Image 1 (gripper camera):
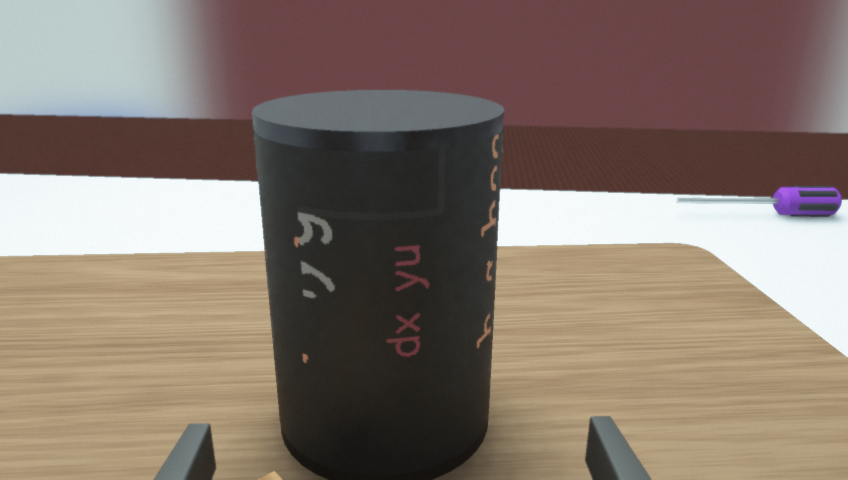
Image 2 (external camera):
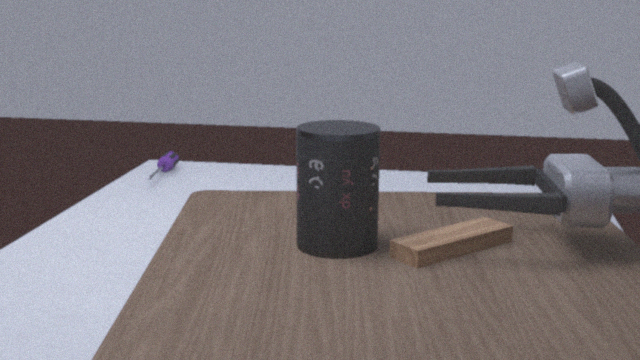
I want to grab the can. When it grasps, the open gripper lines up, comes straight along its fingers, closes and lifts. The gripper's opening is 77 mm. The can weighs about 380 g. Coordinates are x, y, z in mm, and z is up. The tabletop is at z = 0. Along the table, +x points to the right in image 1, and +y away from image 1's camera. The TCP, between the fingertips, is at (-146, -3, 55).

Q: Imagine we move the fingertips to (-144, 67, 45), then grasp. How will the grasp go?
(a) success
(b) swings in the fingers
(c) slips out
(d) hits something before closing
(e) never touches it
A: d

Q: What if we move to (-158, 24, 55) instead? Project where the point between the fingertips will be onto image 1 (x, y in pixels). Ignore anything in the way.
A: (357, 369)

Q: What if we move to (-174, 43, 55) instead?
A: (306, 330)

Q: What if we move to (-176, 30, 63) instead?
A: (287, 330)
